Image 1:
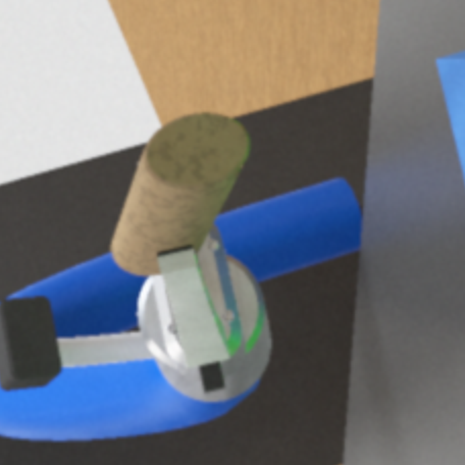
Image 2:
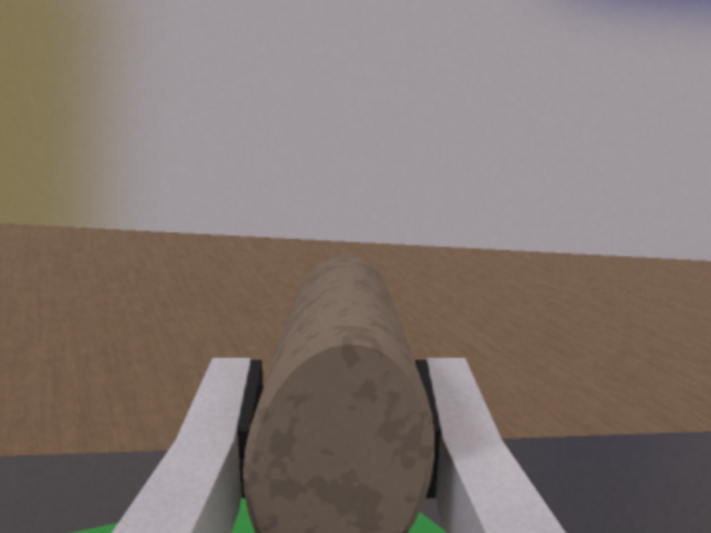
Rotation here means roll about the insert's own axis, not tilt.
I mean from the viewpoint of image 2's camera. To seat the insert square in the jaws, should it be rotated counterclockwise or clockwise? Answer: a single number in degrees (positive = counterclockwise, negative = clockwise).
10.4
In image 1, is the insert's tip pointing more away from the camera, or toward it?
Toward
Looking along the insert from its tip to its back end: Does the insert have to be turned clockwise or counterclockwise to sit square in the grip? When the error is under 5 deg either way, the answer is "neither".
Clockwise
